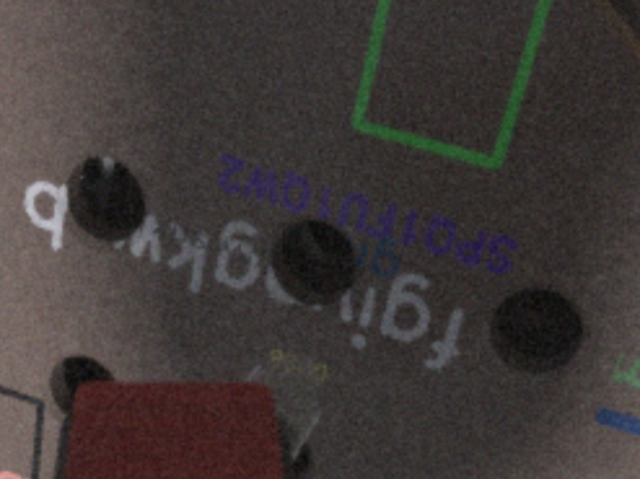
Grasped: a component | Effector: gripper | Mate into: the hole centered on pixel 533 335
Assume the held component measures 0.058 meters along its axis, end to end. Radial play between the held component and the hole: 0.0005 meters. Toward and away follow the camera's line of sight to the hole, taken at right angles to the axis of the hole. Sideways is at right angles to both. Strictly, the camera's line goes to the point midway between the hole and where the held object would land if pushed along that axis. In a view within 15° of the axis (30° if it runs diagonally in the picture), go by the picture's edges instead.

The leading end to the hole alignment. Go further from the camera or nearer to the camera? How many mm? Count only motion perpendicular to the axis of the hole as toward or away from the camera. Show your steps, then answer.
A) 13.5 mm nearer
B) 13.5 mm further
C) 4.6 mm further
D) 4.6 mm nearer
Leading end at (304, 364), hole at (533, 335)
Gap along the axis ≈ 6.6 mm
Pushed straight in, it lands at (320, 341)
Its miss has a component of 107.3 px further from the camera
Scale that way ≈ 7.97 px/mm
Offset = 107.3 / 7.97 = 13.5 mm
So: A
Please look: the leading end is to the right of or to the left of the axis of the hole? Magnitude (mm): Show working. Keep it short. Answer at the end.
Leading end at (304, 364), hole at (533, 335)
Gap along the axis ≈ 6.6 mm
Pushed straight in, it lands at (320, 341)
Its miss has a component of 182.5 px to the left
Scale that way ≈ 8.63 px/mm
Offset = 182.5 / 8.63 = 21.1 mm
So: left, 21.1 mm
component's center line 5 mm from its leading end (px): (291, 384)
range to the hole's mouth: 16.0 cm
